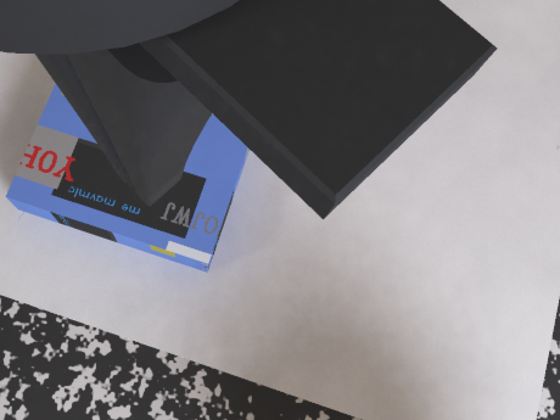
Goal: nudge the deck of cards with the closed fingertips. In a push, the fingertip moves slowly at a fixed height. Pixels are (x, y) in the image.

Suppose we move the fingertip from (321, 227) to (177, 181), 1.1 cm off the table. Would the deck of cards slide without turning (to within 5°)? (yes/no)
yes
